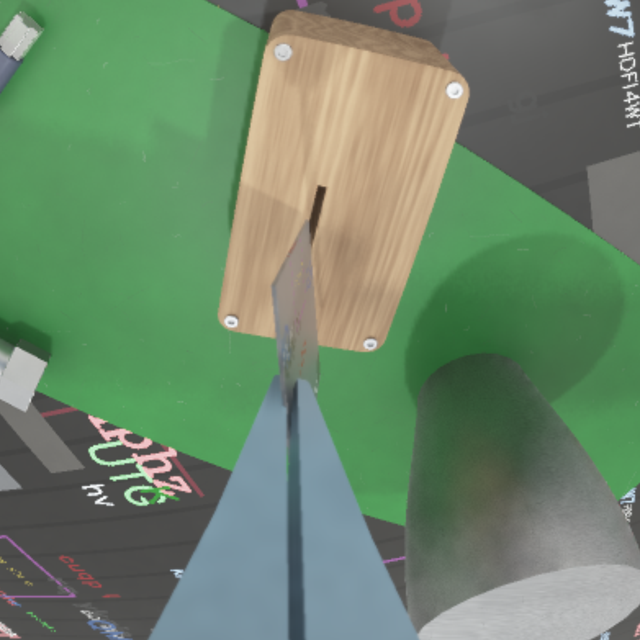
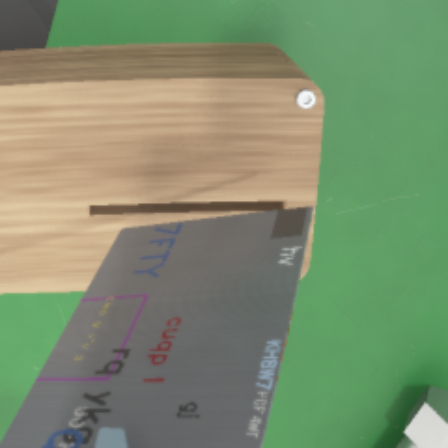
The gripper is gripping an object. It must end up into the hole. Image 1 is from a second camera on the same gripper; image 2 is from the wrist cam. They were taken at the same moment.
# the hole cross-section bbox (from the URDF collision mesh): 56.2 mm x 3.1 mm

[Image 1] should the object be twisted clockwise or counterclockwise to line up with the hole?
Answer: clockwise
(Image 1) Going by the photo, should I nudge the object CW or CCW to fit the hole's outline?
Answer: Nudge it 17° CW.
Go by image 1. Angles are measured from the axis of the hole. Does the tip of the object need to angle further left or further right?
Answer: Further left
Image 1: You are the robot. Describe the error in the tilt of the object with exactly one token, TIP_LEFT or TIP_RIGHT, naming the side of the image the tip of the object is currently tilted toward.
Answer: TIP_RIGHT
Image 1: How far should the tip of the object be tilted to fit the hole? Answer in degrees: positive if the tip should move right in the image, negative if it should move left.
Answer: -4°
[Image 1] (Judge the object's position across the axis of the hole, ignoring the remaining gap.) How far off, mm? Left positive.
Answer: -2.8 mm
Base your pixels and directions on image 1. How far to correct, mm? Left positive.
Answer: 2.8 mm
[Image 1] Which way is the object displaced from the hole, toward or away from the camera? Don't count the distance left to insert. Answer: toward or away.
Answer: away
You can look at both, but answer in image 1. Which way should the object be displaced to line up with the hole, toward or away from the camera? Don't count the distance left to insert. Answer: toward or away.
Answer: toward
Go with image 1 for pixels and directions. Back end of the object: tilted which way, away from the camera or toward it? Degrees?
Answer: Toward the camera, 20°
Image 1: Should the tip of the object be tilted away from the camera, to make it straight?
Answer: No
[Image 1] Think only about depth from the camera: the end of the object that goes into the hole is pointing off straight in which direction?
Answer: Away from the camera
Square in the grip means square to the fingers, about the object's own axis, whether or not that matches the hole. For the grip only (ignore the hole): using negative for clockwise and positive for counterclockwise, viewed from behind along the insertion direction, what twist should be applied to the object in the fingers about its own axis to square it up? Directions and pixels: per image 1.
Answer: -19°
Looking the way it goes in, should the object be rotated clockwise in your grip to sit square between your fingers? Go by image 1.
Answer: Yes
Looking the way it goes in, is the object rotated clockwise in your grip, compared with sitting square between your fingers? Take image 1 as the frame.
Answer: No
